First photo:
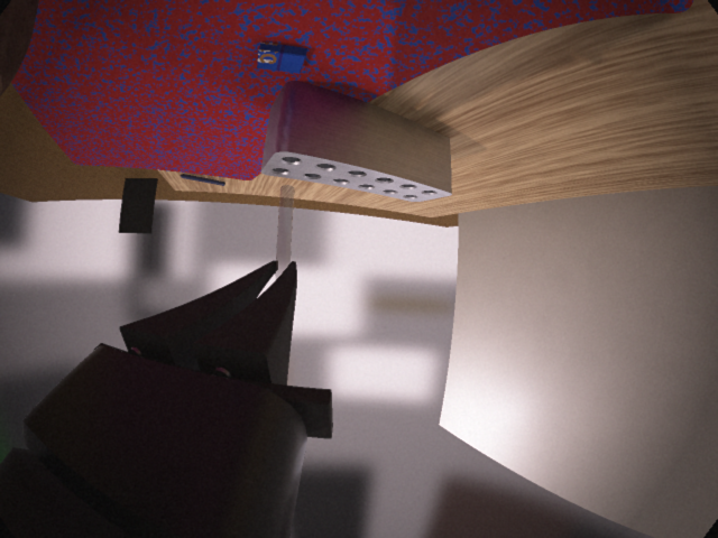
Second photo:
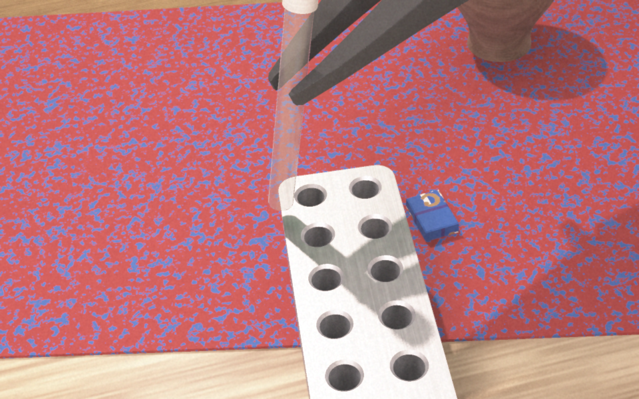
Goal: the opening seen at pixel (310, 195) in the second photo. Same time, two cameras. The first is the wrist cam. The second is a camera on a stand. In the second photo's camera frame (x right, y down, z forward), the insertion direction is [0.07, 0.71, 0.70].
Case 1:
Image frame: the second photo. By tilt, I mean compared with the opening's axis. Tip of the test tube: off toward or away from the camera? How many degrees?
Toward, 3°
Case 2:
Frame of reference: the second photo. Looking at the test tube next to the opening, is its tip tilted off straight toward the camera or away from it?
Its tip is tilted off toward the camera.
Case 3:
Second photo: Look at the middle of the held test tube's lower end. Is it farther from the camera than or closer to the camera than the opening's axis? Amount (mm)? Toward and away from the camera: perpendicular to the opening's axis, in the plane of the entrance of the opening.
10.5 mm closer
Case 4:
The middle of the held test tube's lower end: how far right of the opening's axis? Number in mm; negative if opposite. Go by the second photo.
-12.8
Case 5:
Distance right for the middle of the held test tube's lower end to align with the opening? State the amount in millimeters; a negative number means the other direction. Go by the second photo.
12.8
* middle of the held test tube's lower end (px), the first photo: (287, 187)
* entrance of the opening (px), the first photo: (280, 171)
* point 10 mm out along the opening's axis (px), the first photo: (279, 185)
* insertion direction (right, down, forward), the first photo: [0.04, -1.00, -0.02]
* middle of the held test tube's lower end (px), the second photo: (280, 203)
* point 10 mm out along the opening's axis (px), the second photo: (308, 178)
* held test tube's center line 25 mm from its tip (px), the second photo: (285, 155)
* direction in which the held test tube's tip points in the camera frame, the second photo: [-0.10, 0.76, 0.65]
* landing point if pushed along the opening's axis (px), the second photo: (282, 216)
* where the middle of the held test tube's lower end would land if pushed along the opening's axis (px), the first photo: (288, 178)
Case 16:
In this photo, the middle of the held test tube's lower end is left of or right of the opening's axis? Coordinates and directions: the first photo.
right
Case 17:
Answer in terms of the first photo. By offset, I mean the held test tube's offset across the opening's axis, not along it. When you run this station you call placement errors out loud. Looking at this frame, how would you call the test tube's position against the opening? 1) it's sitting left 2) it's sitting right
2
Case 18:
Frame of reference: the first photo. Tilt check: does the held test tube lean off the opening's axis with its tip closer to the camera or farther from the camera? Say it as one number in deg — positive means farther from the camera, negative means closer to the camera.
10
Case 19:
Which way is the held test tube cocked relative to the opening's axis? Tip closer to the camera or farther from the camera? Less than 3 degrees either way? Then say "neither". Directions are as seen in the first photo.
farther
